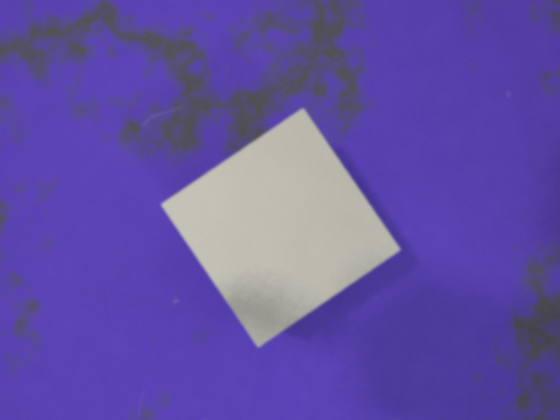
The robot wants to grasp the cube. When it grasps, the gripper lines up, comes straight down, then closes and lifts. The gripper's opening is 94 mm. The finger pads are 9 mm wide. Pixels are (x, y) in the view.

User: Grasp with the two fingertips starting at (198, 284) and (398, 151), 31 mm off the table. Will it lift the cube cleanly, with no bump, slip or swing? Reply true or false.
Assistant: true
